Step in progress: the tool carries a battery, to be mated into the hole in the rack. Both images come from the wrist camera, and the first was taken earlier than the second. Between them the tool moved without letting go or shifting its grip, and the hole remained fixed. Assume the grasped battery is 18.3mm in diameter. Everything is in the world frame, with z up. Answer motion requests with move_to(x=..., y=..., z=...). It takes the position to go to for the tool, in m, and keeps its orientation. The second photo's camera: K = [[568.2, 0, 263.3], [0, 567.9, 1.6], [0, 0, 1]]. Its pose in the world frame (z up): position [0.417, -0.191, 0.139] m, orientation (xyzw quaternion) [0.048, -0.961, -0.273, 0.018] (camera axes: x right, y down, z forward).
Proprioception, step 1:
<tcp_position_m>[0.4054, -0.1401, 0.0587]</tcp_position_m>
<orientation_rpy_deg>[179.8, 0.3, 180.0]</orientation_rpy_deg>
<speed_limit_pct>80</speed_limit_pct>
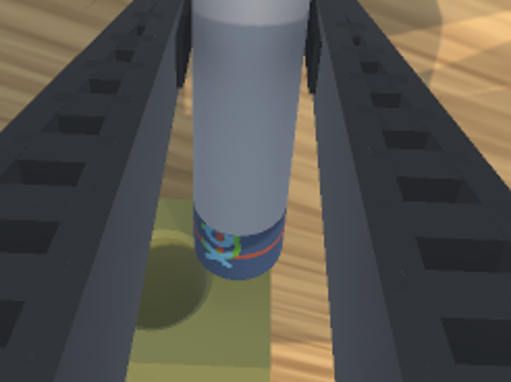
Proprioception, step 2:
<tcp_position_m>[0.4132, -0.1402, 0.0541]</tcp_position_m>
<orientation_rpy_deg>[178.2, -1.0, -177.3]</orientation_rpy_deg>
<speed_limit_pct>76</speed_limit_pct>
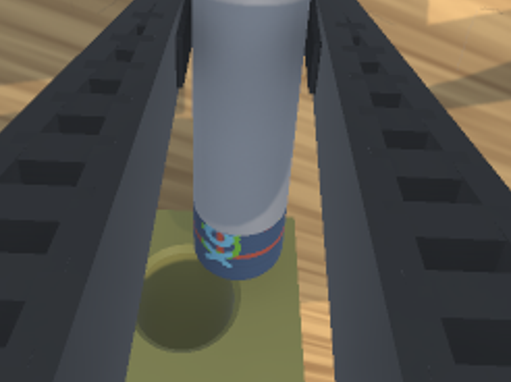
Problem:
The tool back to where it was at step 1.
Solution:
move_to(x=0.4054, y=-0.1401, z=0.0587)
